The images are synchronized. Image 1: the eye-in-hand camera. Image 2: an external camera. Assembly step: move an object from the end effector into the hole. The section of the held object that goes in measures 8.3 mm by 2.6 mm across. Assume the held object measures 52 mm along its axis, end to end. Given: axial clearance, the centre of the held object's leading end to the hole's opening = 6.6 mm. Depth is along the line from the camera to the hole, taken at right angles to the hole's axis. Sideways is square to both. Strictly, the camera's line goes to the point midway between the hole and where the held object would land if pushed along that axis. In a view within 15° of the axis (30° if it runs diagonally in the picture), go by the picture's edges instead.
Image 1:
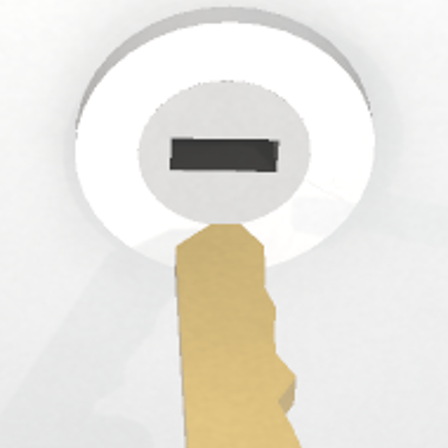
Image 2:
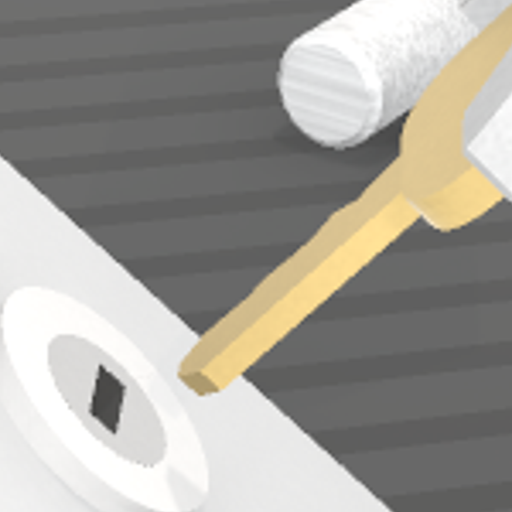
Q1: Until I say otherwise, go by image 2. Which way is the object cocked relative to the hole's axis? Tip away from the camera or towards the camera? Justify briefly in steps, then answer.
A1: If it were straight, the object would be seen about 67° from end-on
It's seen about 68° from end-on
Its back end leans 68 - 67 = 1° away from the camera, so its tip points towards the camera
So: towards
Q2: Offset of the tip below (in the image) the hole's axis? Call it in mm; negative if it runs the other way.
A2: 3.4
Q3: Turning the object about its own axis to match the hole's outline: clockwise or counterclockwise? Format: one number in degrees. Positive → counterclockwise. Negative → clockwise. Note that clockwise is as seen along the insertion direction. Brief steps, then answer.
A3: Across its tip, its midline runs from x=178, y=370 to x=199, y=389
Matched to the hole, that would run from x=178, y=370 to x=199, y=389
So it's rolled about 0°
So: 0
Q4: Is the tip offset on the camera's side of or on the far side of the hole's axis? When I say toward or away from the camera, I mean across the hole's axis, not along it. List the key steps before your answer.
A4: Image 2: tip at x=189, y=380, hole at x=107, y=399
Image 1: tip at x=225, y=237, hole at x=224, y=154
Let g be the gap along the axis, d the offset away from image 2's camera, and s the offset downward in image 2
s ≈ 3.4 mm
In image 2 it looks 6.5 mm out along the axis: 0.91 g + 0.42 d = 6.5
In image 1 it looks -0.3 mm across the axis (right is positive): 0.92 d - 0.39 s = -0.3
Solving: g = 6.6 mm, d = 1.1 mm
So: far side
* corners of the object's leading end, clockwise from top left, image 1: x=210, y=224, x=241, y=224, x=239, y=249, x=209, y=249
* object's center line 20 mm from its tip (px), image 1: x=242, y=402
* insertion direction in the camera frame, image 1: [0.03, -0.61, 0.79]
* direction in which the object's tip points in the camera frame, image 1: [0.00, -0.61, 0.79]
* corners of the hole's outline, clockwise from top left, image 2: x=99, y=363, x=125, y=386, x=115, y=436, x=88, y=412
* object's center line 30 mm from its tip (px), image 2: x=443, y=154
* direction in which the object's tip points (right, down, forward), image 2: [-0.69, 0.56, 0.45]
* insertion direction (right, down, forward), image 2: [-0.69, 0.55, 0.48]
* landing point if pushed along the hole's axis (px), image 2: x=137, y=425
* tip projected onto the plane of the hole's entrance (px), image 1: x=222, y=190
